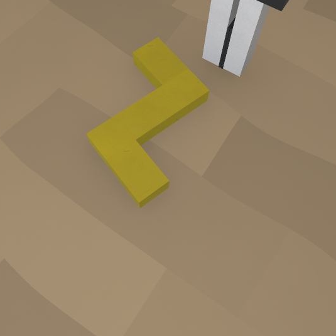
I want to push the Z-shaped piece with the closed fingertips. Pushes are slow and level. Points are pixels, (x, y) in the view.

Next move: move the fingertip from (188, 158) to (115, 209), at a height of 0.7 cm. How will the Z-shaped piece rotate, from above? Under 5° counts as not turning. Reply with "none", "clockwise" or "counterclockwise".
clockwise
